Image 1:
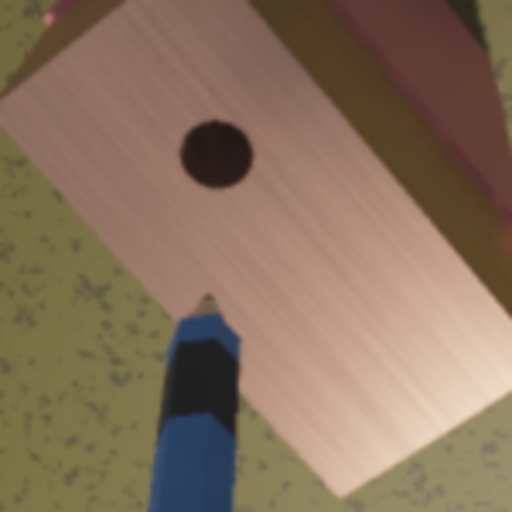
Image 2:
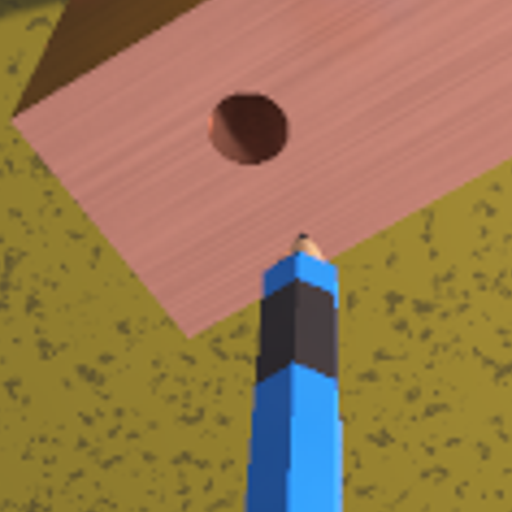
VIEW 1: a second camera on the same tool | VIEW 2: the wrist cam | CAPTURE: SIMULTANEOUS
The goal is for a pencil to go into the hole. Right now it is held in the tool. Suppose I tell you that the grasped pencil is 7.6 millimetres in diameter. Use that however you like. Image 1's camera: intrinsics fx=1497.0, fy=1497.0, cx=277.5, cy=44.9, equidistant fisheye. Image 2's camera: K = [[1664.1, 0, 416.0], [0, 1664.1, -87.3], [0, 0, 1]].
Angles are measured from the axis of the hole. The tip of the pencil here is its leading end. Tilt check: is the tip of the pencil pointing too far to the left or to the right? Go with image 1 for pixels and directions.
left
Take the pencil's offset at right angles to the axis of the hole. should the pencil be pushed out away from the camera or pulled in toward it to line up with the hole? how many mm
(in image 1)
pulled in toward the camera, 6.8 mm
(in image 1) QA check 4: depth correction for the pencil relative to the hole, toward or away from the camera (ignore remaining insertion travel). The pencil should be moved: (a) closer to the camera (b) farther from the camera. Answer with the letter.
a
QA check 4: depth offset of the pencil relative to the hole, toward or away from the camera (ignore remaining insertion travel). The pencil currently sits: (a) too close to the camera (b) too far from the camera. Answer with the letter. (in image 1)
b
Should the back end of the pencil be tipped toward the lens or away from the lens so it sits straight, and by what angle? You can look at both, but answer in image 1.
Toward the lens, 2°
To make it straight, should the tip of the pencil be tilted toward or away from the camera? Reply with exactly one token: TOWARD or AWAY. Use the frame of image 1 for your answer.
AWAY
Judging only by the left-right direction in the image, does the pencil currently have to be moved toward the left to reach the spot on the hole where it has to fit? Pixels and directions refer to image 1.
Yes
